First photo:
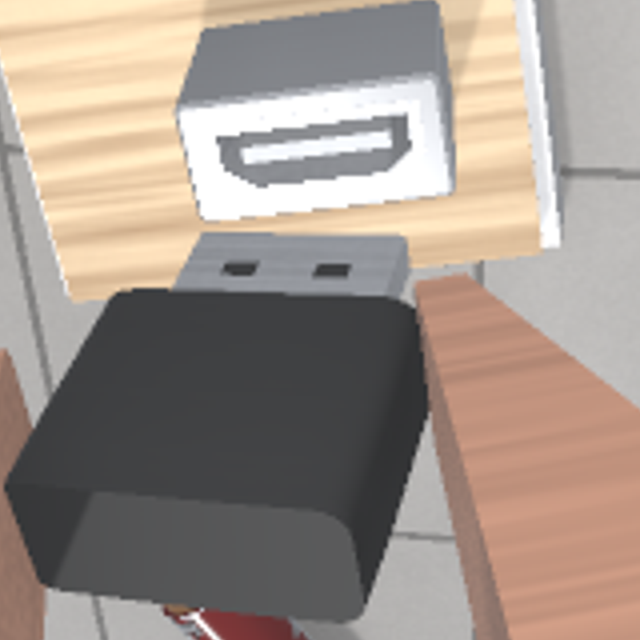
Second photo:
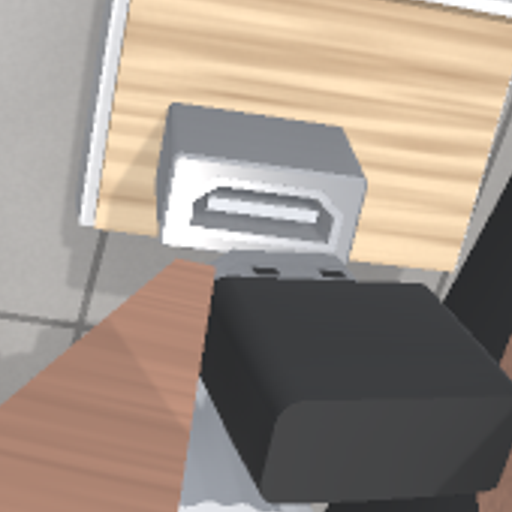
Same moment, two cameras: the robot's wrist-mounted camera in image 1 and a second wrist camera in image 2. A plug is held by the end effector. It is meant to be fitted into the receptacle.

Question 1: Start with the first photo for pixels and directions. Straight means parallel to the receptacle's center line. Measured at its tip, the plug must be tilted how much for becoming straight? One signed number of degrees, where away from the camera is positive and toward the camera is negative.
+5.9°
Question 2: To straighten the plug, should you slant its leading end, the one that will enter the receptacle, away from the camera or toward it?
away
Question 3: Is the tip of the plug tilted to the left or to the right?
The tip is tilted to the right.
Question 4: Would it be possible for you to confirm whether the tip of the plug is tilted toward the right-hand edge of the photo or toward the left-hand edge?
It is tilted toward the right-hand edge.
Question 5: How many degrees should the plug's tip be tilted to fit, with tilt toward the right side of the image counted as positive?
-9.7°
